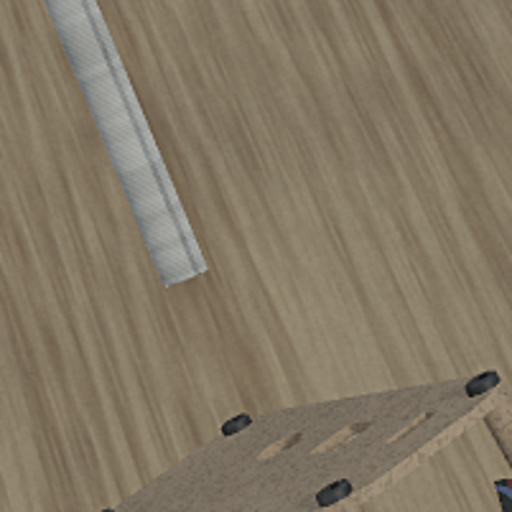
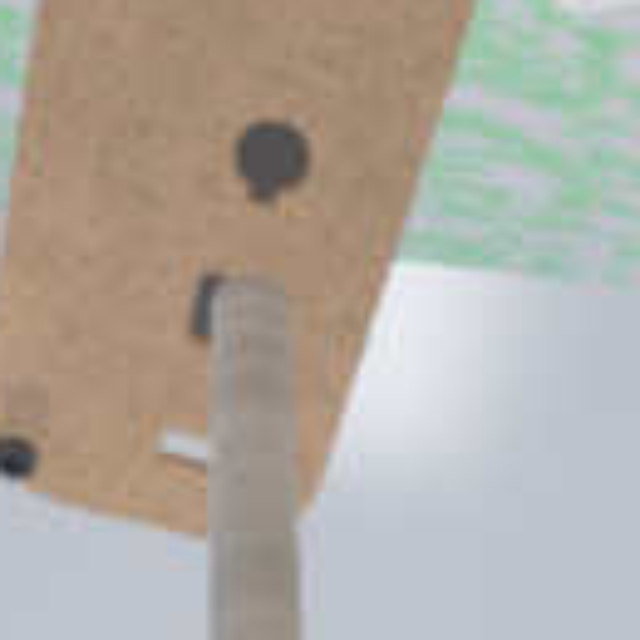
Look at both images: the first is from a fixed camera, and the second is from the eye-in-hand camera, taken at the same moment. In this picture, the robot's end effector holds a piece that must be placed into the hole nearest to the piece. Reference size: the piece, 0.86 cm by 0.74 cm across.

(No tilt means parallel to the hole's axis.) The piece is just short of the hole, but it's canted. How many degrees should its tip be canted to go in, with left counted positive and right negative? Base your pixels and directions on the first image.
-6°
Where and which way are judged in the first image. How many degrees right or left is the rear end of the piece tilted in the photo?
6° right.
